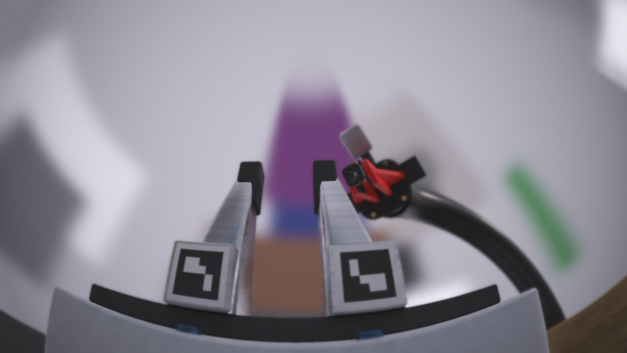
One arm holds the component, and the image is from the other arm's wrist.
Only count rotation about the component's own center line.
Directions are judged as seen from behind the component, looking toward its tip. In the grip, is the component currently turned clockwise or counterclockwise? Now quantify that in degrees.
4° counterclockwise
